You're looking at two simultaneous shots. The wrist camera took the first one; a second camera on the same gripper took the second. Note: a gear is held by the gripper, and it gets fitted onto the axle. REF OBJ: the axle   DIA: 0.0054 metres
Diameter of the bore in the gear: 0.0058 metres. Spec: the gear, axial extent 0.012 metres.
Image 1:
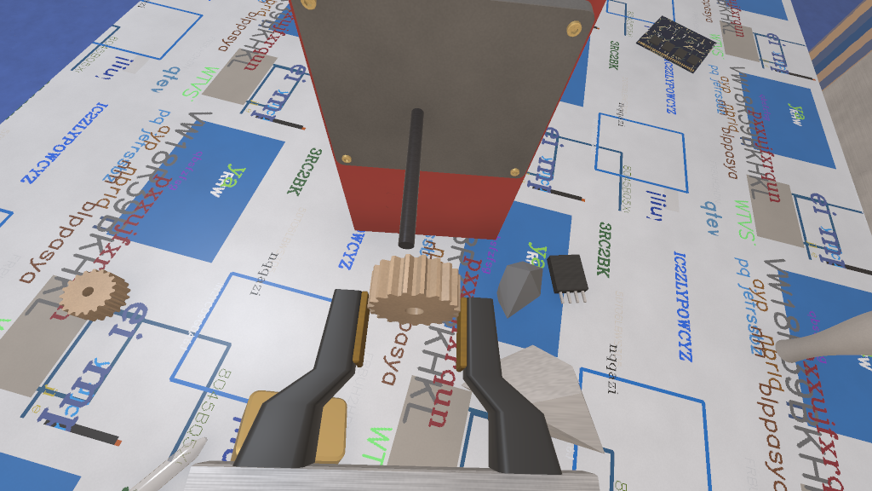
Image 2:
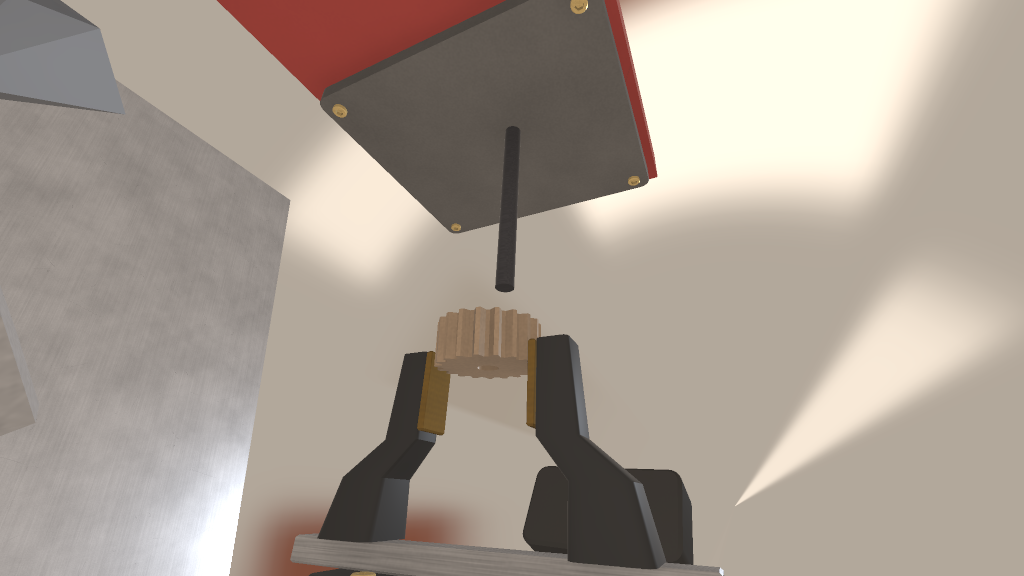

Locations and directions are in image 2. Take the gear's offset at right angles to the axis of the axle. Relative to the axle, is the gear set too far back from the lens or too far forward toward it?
Too far back from the lens, 2.2 mm.
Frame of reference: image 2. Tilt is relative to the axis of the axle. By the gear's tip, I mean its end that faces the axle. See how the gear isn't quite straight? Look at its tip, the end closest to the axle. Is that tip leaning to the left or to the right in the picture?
Left
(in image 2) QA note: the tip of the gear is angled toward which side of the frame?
Left
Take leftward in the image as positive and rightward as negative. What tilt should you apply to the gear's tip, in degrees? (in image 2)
-2°
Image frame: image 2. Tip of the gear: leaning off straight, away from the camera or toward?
Toward
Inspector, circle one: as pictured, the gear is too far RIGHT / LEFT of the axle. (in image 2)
Left
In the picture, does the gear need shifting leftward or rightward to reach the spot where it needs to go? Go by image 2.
It needs shifting rightward.
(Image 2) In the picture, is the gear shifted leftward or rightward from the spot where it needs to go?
It's shifted leftward.
